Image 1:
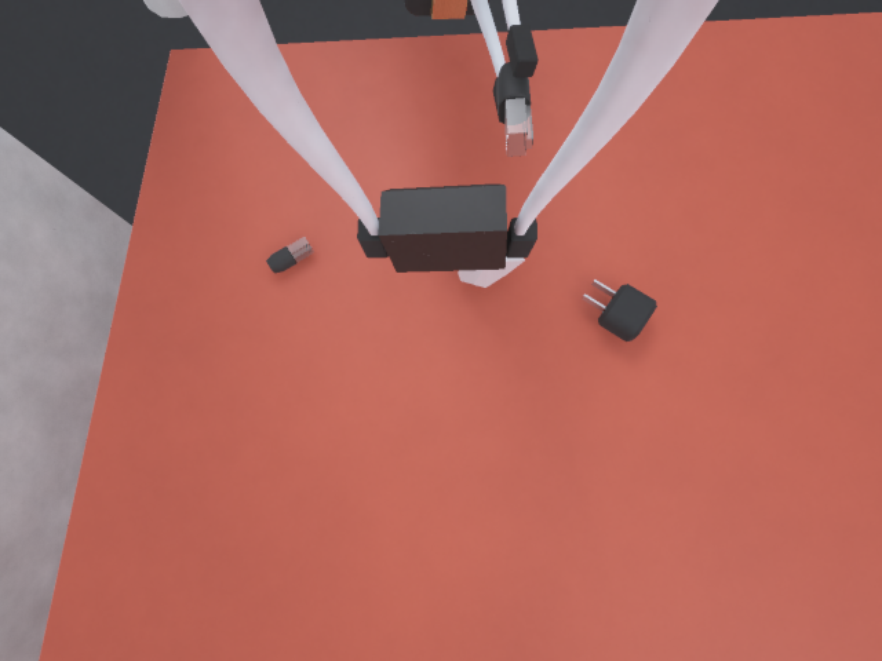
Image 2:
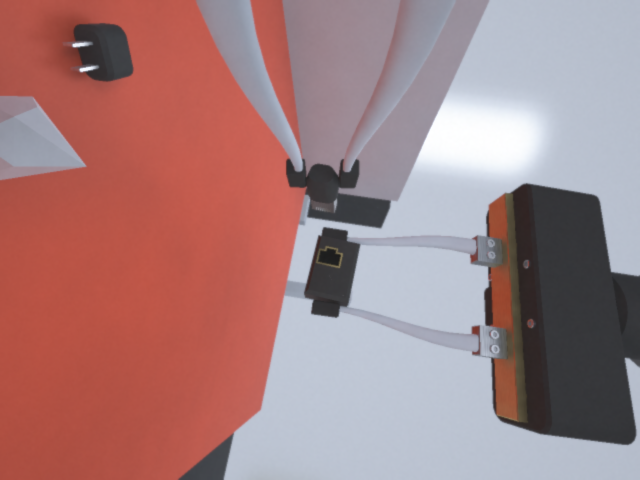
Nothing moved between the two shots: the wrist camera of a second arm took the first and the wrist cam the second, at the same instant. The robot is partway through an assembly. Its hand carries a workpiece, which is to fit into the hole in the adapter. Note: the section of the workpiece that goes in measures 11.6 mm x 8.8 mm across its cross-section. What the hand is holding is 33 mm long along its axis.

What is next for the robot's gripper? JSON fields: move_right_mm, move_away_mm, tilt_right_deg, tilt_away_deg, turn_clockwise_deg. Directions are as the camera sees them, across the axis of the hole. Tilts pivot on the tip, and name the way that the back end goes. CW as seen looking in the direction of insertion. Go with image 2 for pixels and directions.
{"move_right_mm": 3.6, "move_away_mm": -19.2, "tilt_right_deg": 3, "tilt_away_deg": 1, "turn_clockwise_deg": 0}
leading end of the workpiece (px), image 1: (517, 145)
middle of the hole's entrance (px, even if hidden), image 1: (462, 210)
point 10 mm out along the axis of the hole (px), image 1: (462, 183)
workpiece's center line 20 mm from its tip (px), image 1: (513, 100)
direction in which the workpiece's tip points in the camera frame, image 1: [0.01, 0.94, -0.33]
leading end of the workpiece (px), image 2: (324, 205)
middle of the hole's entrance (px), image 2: (329, 258)
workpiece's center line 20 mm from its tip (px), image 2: (322, 187)
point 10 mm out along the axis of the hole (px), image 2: (329, 252)
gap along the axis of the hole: 29.0 mm
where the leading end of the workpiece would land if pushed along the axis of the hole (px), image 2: (324, 226)
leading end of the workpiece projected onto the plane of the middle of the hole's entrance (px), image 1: (519, 219)
